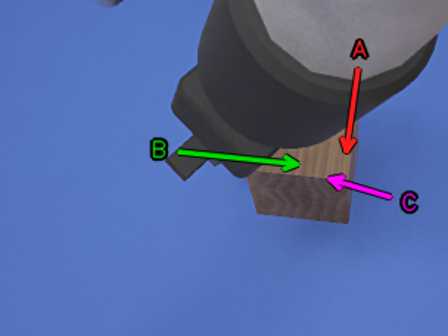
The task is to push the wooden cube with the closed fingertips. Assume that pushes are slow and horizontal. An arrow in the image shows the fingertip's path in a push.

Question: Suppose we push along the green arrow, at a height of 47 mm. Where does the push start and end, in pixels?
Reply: From (179, 151) to (296, 164)

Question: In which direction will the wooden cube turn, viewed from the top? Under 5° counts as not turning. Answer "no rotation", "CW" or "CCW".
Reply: CCW
